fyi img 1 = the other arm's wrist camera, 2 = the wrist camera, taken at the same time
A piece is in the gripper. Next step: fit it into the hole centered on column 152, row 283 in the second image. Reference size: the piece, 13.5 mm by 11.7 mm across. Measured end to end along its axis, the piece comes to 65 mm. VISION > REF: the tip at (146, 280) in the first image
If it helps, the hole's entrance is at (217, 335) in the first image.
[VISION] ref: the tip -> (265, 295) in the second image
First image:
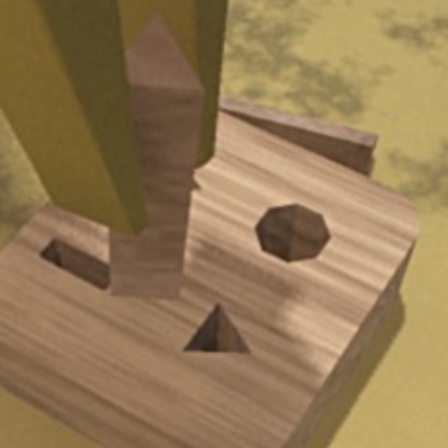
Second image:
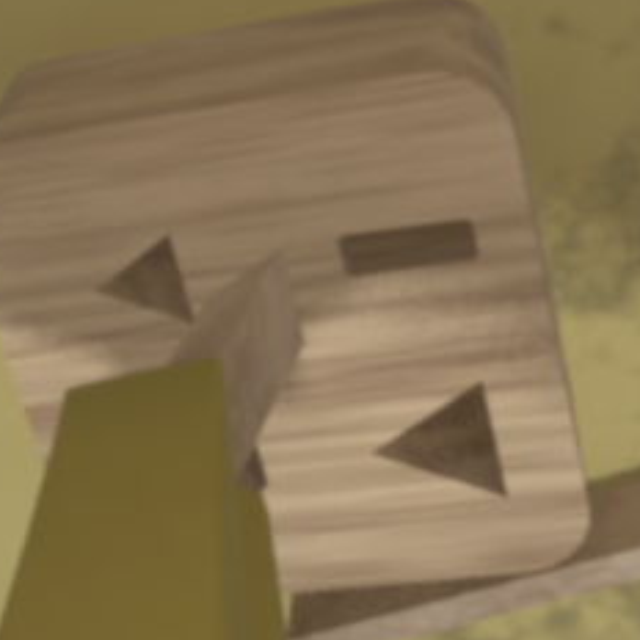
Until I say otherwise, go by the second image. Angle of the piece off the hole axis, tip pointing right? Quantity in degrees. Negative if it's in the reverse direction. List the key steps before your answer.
Tip at (265, 295)
10 mm back along its center line: (242, 335)
If it were straight, that would be at (257, 343)
The difference has a component of 16.2 px left
At about 8.33 px/mm, that's 16.2 / 8.33 = 1.9 mm
Its back end leans asin(1.9 / 10) = 11° that way, so its tip points right
Answer: 11
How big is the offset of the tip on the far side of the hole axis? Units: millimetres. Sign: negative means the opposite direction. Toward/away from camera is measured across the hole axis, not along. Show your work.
The second image: tip at (265, 295), hole at (152, 283)
The first image: tip at (146, 280), hole at (217, 335)
Let g be the gap along the axis, d the offset away from the second image's camera, and s the offset to the right in the second image
s ≈ 14.6 mm
In the second image it looks -2.4 mm out along the axis: 0.57 g + 0.82 d - 0.05 s = -2.4
In the first image it looks -14.5 mm across the axis (right is positive): 0.82 d - 0.58 s = -14.5
Solving: g = 7.7 mm, d = -7.4 mm
Answer: -7.4
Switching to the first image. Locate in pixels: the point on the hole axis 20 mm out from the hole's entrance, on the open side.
(219, 275)
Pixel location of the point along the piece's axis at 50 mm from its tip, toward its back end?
(151, 128)
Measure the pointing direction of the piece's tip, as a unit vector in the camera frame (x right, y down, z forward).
[-0.08, 0.30, 0.95]
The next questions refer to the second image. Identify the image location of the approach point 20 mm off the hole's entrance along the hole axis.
(126, 375)
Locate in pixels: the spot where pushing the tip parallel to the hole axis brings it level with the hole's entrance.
(270, 262)
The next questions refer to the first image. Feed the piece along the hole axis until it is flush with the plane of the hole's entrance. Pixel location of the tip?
(148, 302)
